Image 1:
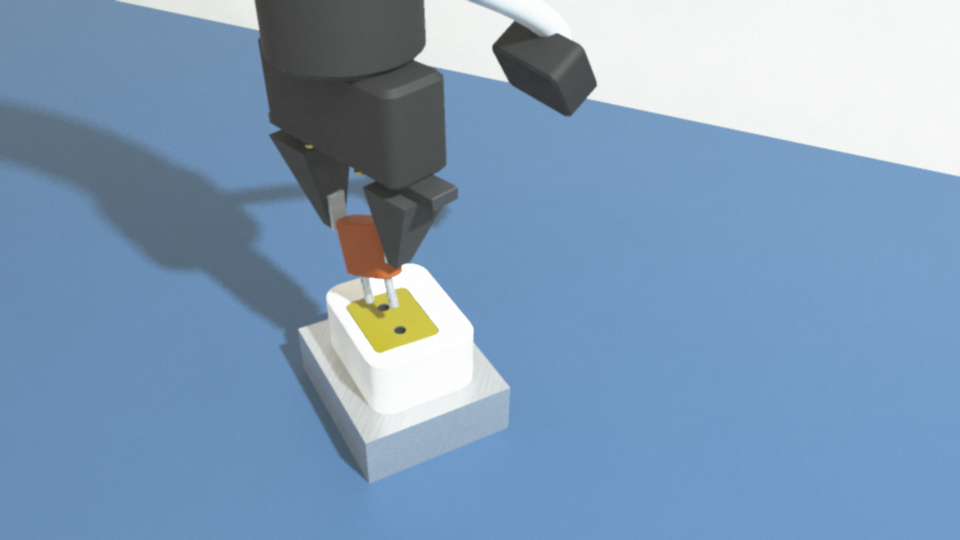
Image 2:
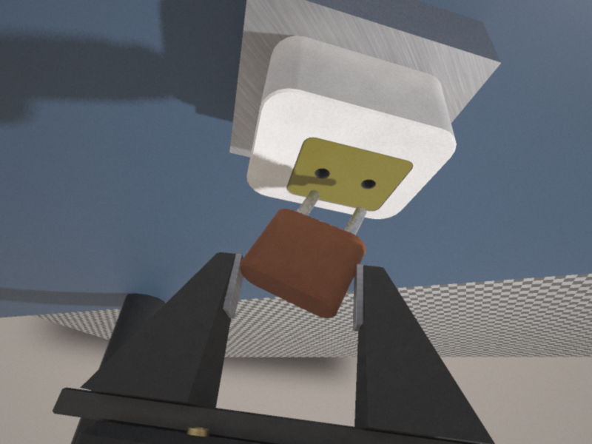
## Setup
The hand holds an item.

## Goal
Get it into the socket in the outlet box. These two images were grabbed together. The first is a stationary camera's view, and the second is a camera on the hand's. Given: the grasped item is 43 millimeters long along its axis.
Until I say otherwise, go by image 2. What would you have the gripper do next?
Tilt the item's tail end 22.3° right and 8.1° away from the camera, pivoting on its leading end. Roll it 16.2° clockwise, as seen from its tail end. Move the item 2.8 mm right and 3.0 mm towards the camera. Then push it straight in.
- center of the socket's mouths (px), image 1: [391, 318]
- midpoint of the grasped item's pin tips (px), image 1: [382, 305]
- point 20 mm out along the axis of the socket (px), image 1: [389, 285]
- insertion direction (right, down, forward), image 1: [-0.02, 0.80, 0.61]
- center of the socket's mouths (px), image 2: [345, 179]
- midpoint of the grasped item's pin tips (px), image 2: [338, 201]
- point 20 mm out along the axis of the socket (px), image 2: [345, 221]
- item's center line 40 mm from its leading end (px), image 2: [288, 284]
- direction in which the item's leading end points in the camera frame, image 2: [0.46, -0.69, 0.56]
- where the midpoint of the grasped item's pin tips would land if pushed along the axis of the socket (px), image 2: [338, 184]
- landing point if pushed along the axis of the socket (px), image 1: [383, 319]

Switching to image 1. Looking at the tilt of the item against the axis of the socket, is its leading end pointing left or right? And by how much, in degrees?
right, 9.2°

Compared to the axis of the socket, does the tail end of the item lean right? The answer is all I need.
no
